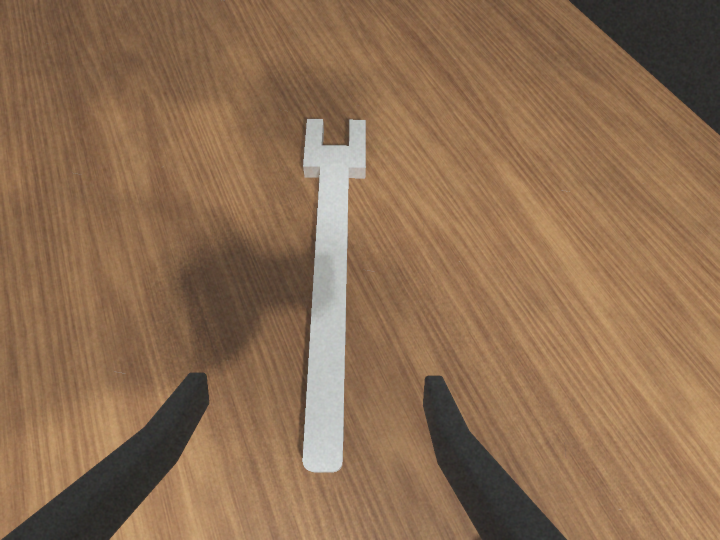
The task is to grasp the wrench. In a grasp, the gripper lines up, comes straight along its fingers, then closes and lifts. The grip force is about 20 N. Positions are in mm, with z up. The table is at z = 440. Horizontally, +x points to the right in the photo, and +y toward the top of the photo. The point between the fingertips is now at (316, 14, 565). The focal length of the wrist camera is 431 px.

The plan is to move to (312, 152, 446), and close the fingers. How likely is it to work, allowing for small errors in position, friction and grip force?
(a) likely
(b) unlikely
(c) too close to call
a

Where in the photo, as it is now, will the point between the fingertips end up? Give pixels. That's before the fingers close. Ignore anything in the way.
(331, 221)

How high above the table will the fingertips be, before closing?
6 mm
